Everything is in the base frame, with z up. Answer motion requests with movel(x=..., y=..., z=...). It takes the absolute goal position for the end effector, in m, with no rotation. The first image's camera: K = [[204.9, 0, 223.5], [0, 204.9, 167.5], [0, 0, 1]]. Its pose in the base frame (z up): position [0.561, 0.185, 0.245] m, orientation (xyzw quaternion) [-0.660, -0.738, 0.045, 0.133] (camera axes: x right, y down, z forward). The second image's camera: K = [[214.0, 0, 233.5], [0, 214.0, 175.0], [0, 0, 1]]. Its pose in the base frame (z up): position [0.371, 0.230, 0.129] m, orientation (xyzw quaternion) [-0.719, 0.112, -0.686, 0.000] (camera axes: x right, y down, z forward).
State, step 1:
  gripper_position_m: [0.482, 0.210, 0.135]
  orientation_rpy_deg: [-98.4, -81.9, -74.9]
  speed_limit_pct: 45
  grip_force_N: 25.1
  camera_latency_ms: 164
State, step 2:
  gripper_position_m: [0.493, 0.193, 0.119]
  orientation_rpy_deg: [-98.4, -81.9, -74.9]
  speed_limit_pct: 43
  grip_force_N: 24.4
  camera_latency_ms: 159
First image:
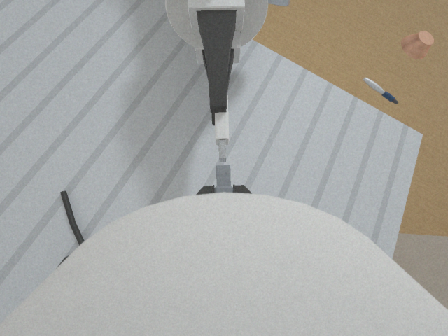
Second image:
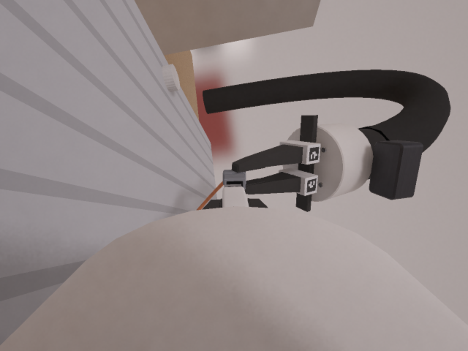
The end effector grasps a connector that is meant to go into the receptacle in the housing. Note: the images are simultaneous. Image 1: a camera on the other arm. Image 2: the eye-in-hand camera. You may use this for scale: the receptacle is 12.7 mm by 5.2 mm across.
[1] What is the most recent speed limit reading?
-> 43%

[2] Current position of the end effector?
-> [0.493, 0.193, 0.119]

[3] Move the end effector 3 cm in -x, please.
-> movel(x=0.463, y=0.193, z=0.119)

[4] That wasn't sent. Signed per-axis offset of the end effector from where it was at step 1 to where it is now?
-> [0.011, -0.017, -0.016]
